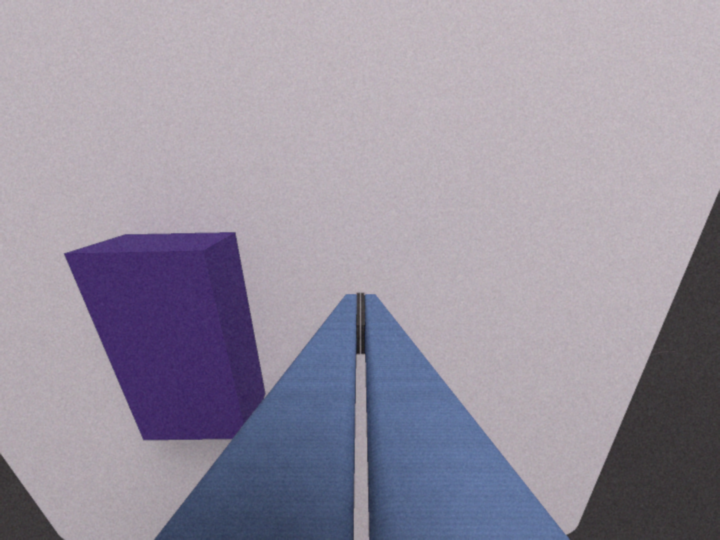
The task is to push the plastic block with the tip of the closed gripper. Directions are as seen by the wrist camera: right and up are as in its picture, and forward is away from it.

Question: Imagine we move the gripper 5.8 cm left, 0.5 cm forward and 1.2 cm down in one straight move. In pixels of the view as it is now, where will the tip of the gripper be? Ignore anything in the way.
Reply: (189, 339)

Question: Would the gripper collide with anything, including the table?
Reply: Yes.
